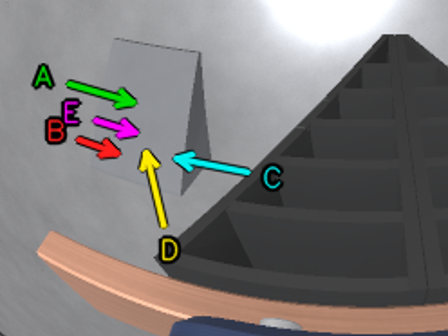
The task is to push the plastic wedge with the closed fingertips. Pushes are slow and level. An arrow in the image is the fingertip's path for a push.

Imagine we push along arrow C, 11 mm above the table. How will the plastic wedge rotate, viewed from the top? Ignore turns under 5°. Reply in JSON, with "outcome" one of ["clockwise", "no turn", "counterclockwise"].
{"outcome": "clockwise"}
